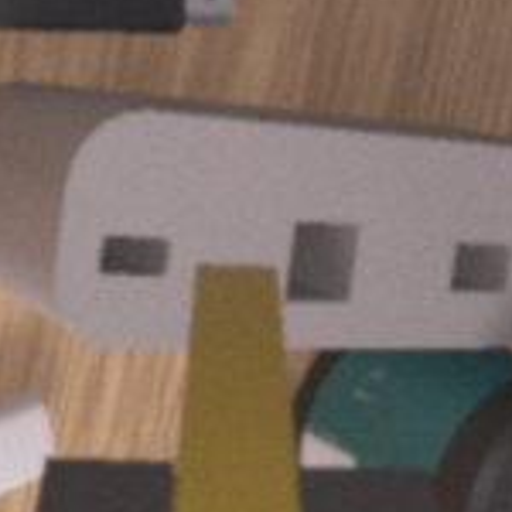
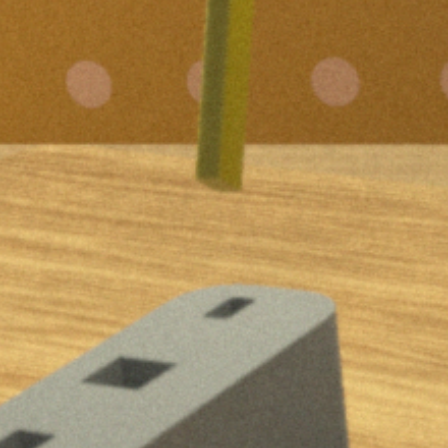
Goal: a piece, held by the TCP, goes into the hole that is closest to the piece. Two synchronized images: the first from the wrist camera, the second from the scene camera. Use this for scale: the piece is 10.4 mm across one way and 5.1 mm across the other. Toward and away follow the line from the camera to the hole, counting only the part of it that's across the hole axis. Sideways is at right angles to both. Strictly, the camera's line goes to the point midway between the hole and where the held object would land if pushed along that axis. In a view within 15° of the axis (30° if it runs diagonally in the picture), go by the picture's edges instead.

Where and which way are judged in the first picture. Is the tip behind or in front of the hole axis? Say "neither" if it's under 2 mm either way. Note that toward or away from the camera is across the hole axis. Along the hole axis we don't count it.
neither
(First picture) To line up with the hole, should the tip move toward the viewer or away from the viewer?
toward
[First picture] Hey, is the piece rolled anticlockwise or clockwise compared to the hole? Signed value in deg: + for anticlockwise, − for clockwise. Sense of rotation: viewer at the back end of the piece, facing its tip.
8
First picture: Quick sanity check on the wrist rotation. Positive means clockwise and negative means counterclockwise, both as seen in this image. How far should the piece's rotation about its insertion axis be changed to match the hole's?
8°
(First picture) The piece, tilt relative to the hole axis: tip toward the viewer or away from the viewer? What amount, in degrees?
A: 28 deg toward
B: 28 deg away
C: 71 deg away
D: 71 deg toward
B
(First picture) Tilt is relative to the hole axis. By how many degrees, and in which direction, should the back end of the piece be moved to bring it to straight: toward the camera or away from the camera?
28°, away from the camera
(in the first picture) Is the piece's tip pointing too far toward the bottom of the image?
No
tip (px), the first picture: (236, 283)
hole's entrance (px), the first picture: (135, 256)
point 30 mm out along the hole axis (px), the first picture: (250, 307)
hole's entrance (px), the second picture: (229, 308)
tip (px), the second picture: (218, 185)
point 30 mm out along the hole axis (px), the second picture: (211, 151)
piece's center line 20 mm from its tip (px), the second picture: (225, 77)
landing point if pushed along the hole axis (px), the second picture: (233, 311)
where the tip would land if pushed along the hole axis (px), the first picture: (144, 245)
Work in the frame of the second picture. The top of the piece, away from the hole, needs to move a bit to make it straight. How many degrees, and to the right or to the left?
10° to the left
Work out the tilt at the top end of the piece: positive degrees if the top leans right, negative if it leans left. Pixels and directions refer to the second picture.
+10°
